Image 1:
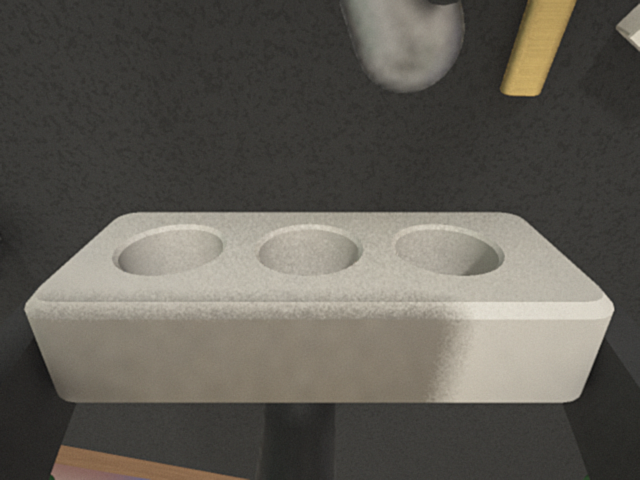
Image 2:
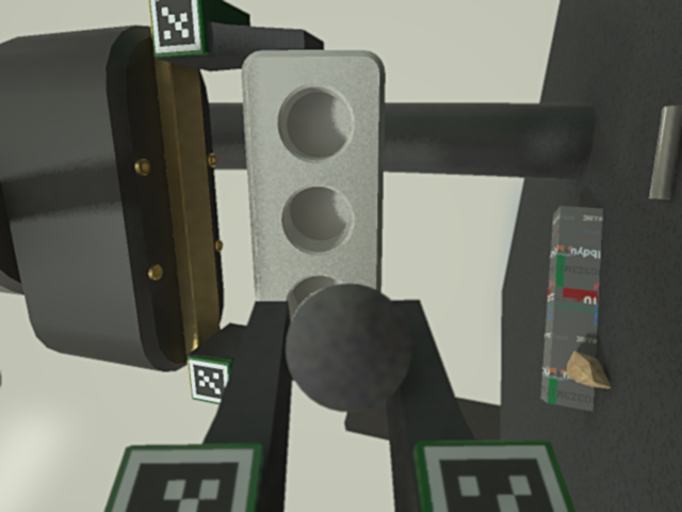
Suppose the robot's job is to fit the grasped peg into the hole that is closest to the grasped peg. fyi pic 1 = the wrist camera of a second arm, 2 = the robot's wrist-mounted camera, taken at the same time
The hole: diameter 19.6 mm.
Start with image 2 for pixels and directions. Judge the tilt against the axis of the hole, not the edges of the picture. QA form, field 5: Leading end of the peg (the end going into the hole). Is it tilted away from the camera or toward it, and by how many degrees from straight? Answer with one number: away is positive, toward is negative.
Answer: 21°
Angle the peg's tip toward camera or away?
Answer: toward
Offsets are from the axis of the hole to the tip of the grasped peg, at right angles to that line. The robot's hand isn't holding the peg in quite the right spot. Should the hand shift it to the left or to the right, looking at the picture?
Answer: It should shift it to the left.
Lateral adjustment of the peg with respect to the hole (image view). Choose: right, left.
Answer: Left
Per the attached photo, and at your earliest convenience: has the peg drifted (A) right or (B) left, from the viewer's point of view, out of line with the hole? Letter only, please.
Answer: A
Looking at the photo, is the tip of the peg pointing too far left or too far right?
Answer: It's pointing too far left.
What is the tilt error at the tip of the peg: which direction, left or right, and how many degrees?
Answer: Left, 3°
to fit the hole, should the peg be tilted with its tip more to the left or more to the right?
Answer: right
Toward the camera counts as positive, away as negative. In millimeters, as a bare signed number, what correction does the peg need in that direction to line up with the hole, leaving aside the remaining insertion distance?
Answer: -7
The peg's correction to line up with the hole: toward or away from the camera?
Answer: Away
